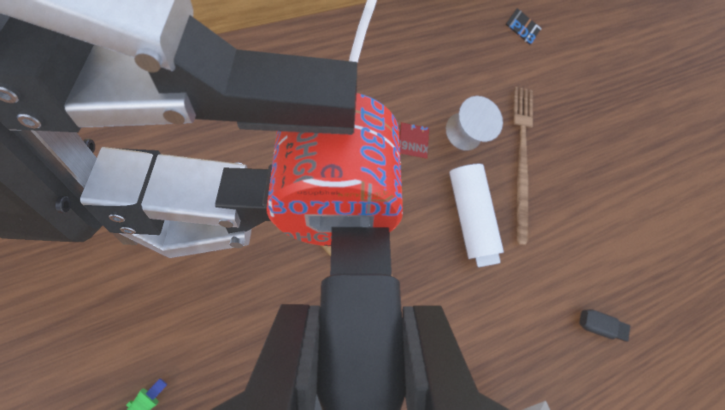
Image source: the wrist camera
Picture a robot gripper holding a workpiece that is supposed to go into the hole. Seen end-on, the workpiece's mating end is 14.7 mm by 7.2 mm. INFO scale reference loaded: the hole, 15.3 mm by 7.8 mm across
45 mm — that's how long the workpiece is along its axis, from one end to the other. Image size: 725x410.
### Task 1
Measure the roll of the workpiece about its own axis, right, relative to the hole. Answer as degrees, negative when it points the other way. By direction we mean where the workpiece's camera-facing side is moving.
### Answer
1

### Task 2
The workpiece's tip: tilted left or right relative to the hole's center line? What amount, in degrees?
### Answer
left, 1°

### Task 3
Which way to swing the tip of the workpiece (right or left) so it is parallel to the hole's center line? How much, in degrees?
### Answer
right, 1°

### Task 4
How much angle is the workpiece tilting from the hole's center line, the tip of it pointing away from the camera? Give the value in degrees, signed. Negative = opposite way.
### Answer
1

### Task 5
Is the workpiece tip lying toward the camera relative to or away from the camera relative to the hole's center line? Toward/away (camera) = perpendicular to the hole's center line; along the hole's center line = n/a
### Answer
away

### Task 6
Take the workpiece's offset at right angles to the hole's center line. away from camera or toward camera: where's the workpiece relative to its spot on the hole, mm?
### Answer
away from camera, 4.3 mm

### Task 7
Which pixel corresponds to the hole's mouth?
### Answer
[339, 223]

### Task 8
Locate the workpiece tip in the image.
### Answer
[359, 233]

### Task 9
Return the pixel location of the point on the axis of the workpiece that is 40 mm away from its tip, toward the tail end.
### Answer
[361, 397]

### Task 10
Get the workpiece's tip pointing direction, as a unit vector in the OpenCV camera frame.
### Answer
[-0.01, -0.85, 0.53]

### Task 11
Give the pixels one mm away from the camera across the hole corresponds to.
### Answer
1.9

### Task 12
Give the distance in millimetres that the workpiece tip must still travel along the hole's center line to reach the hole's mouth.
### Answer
0.3 mm

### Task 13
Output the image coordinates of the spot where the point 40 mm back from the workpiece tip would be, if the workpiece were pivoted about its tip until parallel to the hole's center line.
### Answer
[358, 398]

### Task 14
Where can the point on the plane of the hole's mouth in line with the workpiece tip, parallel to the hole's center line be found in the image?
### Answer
[359, 232]
